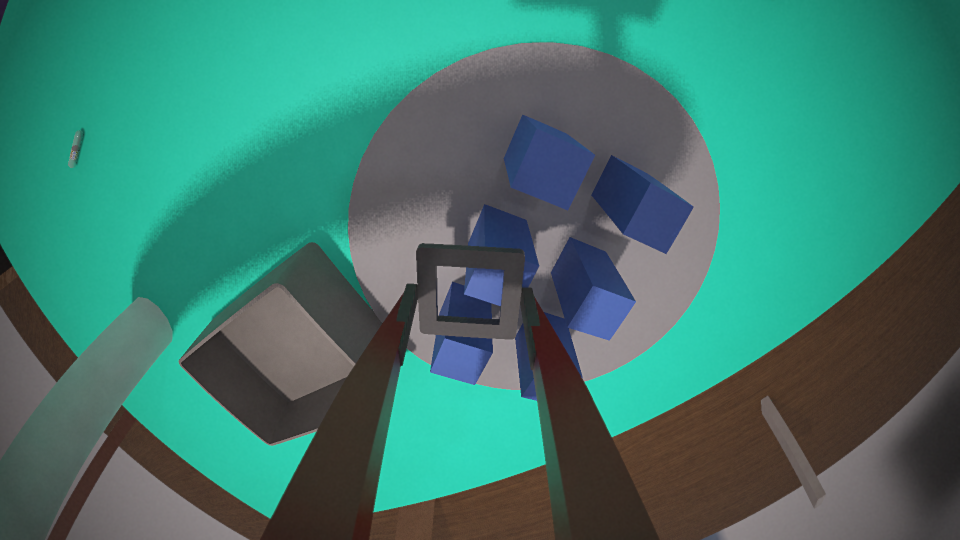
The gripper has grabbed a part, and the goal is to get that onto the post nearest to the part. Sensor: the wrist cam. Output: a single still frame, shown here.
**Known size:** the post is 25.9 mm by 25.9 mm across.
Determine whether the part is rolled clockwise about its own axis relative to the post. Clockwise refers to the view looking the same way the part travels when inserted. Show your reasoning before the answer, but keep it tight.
Across its leading end, its midline runs from [419, 288] to [519, 294]
Matched to the post, that would run from [421, 274] to [515, 307]
So it's rolled about 19° counterclockwise
So: no

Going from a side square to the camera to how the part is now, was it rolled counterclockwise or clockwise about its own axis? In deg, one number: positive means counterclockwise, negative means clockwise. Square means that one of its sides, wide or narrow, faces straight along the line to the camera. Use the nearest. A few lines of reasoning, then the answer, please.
Across its leading end, its midline runs from [419, 288] to [519, 294]
Square to the camera, that would run from [419, 284] to [519, 297]
So it's rolled about 5° counterclockwise
So: 5

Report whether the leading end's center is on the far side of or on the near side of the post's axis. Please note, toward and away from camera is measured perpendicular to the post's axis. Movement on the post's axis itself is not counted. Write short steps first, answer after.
Leading end at [469, 291], post at [501, 280]
Gap along the axis ≈ 2.2 mm
Pushed straight on, it lands at [469, 288]
Its miss has a component of 8.0 px to the far side
Scale that way ≈ 1.9 px/mm
Offset = 8.0 / 1.9 = 4.2 mm
So: far side

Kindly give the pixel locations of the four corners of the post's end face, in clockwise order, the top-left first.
[484, 246], [539, 266], [515, 311], [463, 294]

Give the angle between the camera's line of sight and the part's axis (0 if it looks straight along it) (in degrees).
32

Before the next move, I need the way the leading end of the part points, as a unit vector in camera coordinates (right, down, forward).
[0.05, -0.48, 0.87]
